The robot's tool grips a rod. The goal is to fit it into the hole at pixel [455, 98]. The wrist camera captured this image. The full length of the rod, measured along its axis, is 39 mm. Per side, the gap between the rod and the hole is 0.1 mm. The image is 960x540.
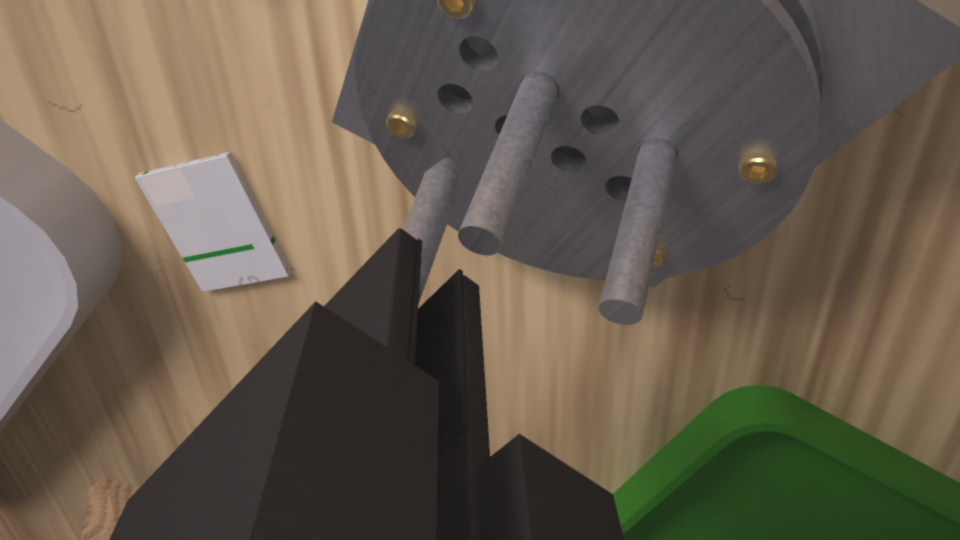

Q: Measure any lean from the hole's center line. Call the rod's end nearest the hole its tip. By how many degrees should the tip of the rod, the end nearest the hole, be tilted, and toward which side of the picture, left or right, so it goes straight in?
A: 4° to the right
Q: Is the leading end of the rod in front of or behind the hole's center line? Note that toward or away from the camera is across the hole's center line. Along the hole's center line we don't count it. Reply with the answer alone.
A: behind
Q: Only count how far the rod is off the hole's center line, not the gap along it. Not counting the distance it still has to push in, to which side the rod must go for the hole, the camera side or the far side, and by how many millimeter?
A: To the camera side, 1.7 mm.
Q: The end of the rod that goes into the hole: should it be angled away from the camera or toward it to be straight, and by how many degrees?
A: Away from the camera, 5°
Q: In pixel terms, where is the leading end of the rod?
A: [448, 163]
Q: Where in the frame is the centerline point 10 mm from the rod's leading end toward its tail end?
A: [429, 216]
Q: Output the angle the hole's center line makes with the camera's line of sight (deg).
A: 45°
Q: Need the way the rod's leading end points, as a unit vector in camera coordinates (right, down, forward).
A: [0.27, -0.84, 0.46]
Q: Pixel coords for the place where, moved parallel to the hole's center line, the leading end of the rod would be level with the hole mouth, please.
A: [471, 115]
